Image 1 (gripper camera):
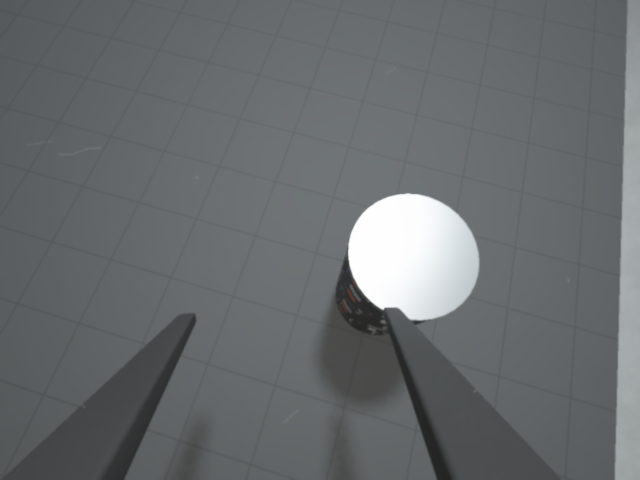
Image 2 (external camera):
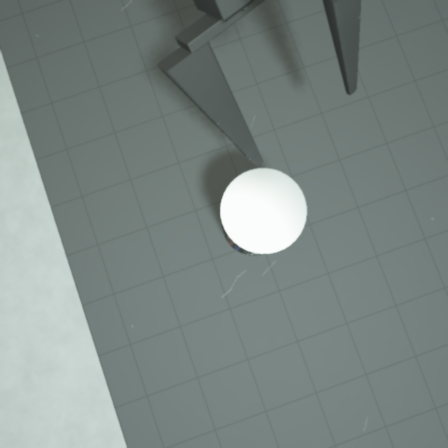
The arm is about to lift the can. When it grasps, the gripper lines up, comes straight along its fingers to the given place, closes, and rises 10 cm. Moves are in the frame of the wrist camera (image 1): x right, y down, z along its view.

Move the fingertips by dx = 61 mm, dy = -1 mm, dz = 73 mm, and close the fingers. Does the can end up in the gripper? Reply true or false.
true

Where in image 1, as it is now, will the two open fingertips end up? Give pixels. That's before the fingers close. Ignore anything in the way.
(329, 291) and (456, 287)
